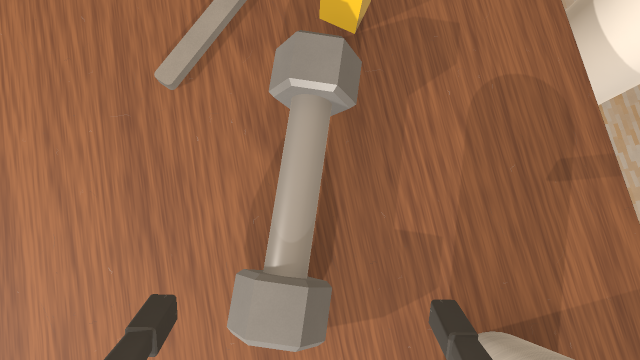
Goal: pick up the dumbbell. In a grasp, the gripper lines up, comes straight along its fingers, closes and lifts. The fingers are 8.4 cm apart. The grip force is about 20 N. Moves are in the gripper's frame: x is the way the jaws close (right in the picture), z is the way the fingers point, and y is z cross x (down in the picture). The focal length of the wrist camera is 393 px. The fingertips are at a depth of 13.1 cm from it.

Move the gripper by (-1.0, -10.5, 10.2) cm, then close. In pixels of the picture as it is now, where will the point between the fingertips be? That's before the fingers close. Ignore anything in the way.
(293, 17)

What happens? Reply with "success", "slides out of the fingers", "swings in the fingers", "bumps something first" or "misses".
misses

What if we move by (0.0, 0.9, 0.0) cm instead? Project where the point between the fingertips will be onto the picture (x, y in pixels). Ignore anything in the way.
(304, 332)

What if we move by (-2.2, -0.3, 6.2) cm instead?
(262, 231)

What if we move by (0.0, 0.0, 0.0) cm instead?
(304, 308)
